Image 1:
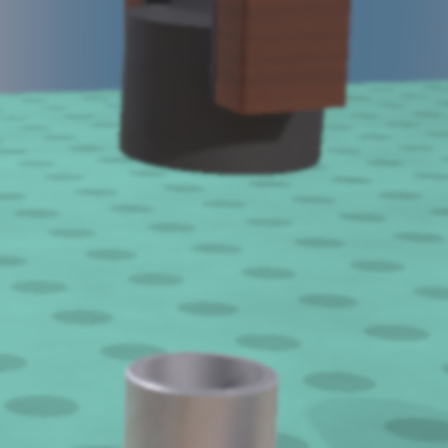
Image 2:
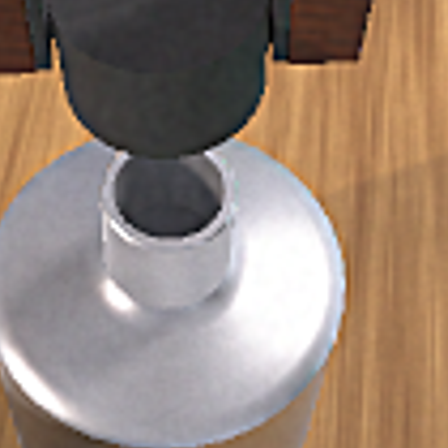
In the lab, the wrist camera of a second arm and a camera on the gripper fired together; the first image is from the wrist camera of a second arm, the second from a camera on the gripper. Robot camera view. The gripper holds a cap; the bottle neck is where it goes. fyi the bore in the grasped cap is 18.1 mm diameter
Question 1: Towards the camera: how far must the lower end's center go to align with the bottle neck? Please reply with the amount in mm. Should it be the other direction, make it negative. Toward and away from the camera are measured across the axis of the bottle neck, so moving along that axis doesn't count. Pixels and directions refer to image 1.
-0.5
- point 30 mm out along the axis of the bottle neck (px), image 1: (212, 108)
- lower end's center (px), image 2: (165, 74)
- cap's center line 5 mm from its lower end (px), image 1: (221, 110)
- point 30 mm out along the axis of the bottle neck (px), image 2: (173, 40)
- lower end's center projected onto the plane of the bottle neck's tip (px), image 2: (163, 194)
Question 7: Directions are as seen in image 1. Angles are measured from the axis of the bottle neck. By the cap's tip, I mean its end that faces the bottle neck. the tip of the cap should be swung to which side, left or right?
right
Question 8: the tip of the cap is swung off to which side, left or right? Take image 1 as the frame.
left
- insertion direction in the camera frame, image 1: [0.00, 0.97, 0.22]
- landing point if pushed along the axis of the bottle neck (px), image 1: (209, 372)
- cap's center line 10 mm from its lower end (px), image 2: (161, 16)
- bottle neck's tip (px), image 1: (201, 371)
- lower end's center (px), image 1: (218, 155)
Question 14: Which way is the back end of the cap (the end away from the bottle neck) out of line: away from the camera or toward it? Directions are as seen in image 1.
Toward it
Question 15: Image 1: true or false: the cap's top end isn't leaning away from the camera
true
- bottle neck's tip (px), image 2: (169, 190)
